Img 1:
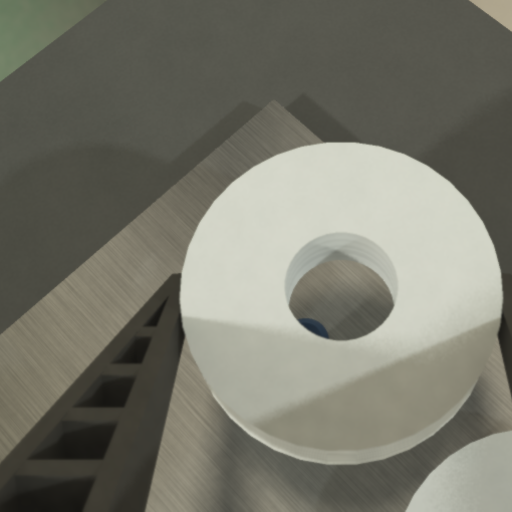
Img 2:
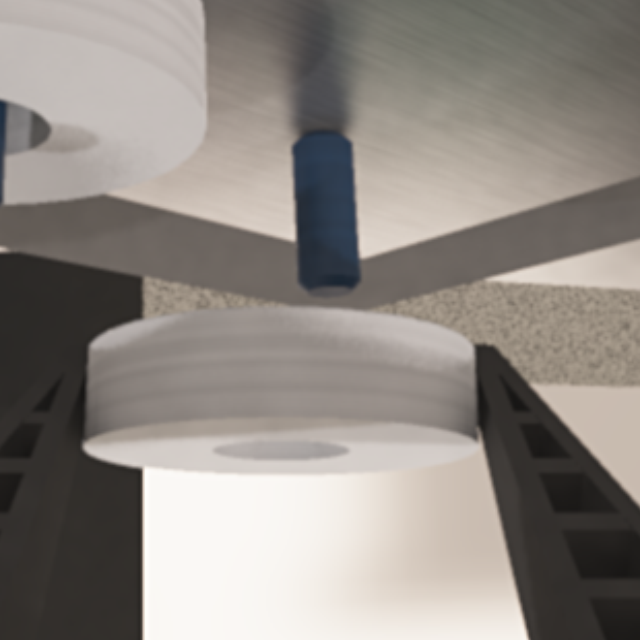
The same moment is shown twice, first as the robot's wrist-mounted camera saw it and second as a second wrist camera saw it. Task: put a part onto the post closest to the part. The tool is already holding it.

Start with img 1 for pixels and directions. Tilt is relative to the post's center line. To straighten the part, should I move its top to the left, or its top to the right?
Top to the left

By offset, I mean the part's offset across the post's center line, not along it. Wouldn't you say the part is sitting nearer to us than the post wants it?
No

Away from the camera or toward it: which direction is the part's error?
Away from the camera.

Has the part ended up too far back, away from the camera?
Yes

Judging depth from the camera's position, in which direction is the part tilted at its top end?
Toward the camera's position

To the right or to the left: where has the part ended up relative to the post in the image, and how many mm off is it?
To the right, 7 mm

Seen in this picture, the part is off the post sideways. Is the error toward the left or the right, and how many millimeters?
Toward the right, 7 mm
